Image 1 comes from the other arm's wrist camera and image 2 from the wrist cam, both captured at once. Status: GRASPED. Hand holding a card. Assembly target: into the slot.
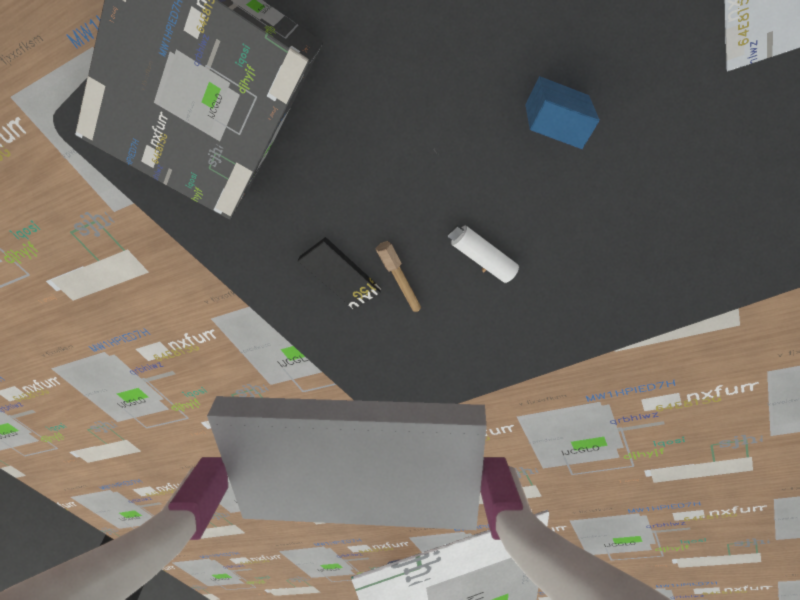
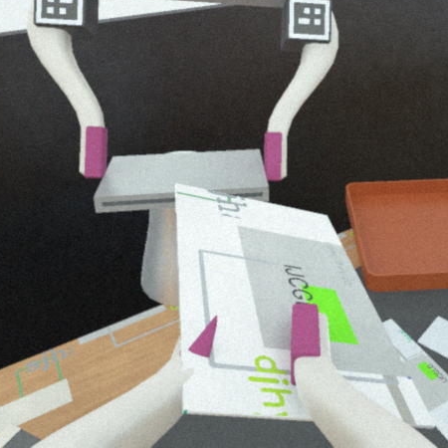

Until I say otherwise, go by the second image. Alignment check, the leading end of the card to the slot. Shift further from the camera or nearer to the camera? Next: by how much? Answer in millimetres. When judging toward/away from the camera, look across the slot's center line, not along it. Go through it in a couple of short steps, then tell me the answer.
The second image: tip at (254, 201), slot at (183, 199)
The first image: tip at (452, 543), slot at (359, 513)
Let g be the gap along the axis, d the offset away from the second image's camera, and s the offset to the right in the second image
s ≈ 23.9 mm
In the second image it looks -1.4 mm out along the axis: 0.43 g + 0.89 d - 0.13 s = -1.4
In the first image it looks 10.9 mm out along the axis: 0.54 g - 0.82 d + 0.19 s = 10.9
Solving: g = 8.5 mm, d = -2.2 mm
=> Further, 2.2 mm
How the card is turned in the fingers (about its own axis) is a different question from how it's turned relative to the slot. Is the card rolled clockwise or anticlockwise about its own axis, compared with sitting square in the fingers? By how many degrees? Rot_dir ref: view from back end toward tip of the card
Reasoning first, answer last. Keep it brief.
Across its tip, its midline runs from (179, 185) to (322, 215)
Square in the fingers, that would run from (177, 210) to (327, 192)
So it's rolled about 21° clockwise
=> Clockwise, 21 deg
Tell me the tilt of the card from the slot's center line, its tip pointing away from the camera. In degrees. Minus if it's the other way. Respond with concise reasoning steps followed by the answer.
If it were straight, the card would be seen about 26° from end-on
It's seen about 31° from end-on
Its back end leans 31 - 26 = 5° further from the camera, so its tip points nearer to the camera
=> -5
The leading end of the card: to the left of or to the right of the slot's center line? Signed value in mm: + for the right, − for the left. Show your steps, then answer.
Tip at (254, 201), slot at (183, 199)
Gap along the axis ≈ 8.5 mm
Pushed straight in, it lands at (252, 190)
Its miss has a component of 69.2 px to the right
Scale that way ≈ 2.9 px/mm
Offset = 69.2 / 2.9 = 23.9 mm
=> 23.9
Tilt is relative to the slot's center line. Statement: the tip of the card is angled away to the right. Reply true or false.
false
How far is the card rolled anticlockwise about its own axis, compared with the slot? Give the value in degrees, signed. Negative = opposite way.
-20
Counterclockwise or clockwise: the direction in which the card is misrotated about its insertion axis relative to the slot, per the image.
clockwise
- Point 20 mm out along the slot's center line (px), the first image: (364, 555)
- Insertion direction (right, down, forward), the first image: [-0.03, -0.81, -0.58]
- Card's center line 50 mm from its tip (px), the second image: (284, 298)
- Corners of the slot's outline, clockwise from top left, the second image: (103, 202), (260, 192), (260, 196), (103, 206)
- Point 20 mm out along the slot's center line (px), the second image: (180, 227)
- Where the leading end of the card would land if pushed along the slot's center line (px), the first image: (453, 524)
